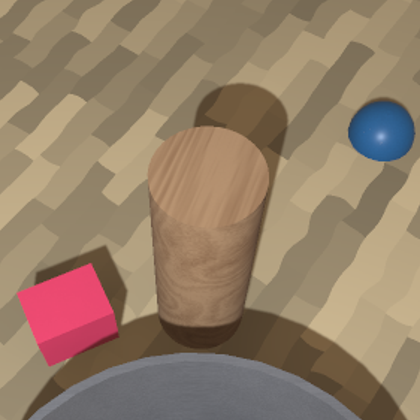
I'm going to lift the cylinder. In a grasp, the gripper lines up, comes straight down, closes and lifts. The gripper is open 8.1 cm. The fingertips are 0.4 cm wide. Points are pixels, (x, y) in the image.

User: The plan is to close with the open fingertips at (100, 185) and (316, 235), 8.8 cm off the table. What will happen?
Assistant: It's held firmly, and lifts cleanly.
